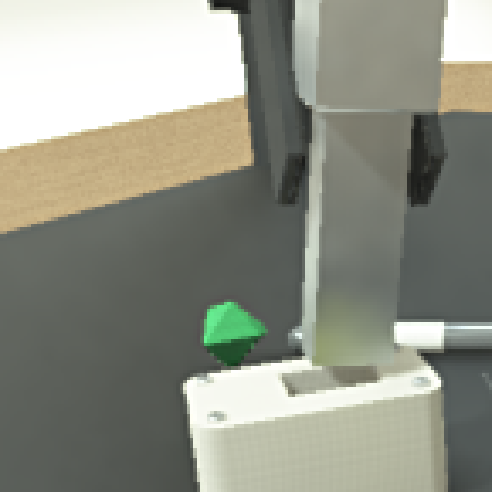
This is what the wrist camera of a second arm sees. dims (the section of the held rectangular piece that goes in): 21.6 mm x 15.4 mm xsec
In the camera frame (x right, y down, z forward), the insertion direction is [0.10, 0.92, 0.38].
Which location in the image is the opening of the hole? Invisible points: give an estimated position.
[329, 375]

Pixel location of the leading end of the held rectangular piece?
[346, 356]

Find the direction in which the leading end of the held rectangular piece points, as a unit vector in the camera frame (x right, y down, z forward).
[-0.04, 0.93, 0.35]

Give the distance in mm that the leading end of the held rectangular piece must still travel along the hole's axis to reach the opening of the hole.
5.3 mm

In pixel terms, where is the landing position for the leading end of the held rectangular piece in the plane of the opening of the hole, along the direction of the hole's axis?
[348, 374]

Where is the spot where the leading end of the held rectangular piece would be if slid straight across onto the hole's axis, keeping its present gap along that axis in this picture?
[327, 357]

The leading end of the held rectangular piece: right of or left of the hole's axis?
Right

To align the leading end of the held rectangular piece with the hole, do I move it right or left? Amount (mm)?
Left, 5.0 mm

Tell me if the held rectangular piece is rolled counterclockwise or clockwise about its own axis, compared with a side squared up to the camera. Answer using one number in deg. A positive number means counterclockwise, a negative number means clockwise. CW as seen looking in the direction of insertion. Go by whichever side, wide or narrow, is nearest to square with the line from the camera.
14

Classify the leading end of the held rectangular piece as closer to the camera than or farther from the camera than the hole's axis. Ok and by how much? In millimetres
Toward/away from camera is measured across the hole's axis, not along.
Can't tell exactly from this view: somewhere between 3.0 mm closer and 8.0 mm farther. A closer look or another angle would help.

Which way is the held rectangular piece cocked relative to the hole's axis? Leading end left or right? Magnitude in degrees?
Left, 8°

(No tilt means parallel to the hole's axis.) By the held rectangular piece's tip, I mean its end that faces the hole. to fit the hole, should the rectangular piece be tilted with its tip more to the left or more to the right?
right
